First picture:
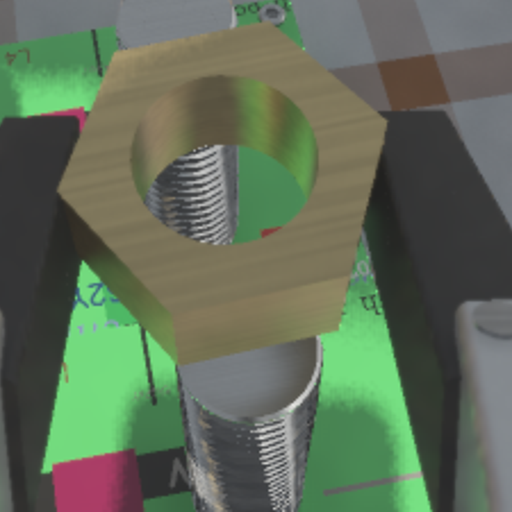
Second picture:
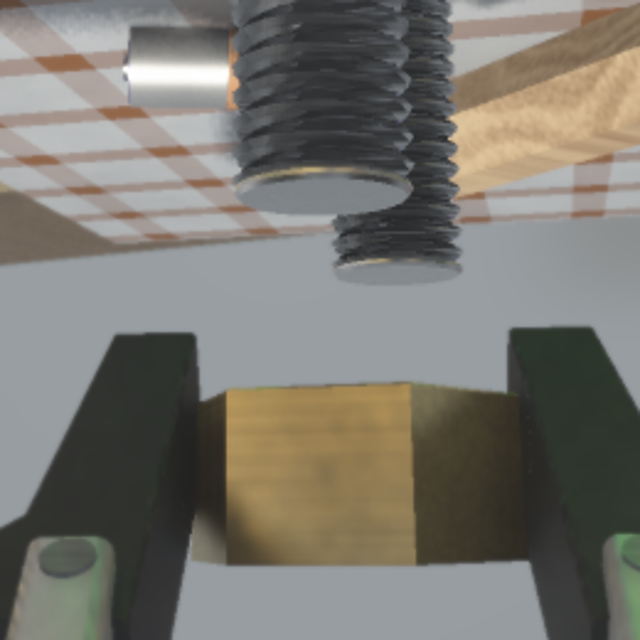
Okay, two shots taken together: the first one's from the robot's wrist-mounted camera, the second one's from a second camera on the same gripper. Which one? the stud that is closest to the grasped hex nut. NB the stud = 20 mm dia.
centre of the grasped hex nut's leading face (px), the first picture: [225, 220]
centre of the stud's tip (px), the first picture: [248, 346]
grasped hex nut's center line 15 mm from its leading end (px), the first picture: [224, 164]
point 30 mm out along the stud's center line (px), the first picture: [249, 250]
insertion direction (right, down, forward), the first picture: [0.06, 0.61, 0.79]
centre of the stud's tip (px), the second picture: [323, 198]
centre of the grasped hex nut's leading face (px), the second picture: [351, 399]
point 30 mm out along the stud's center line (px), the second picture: [328, 484]
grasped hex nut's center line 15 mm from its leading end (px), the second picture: [354, 541]
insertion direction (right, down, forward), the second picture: [-0.01, -0.97, 0.24]
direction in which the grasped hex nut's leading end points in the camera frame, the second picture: [-0.01, -0.96, 0.27]
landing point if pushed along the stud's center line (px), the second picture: [347, 213]
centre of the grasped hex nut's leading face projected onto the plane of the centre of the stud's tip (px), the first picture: [227, 288]
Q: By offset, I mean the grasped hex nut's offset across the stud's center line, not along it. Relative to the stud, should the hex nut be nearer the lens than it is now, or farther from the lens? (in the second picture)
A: Nearer
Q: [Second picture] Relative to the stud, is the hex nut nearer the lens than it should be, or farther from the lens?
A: Farther
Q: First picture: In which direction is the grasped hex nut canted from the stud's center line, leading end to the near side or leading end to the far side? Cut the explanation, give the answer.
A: far side
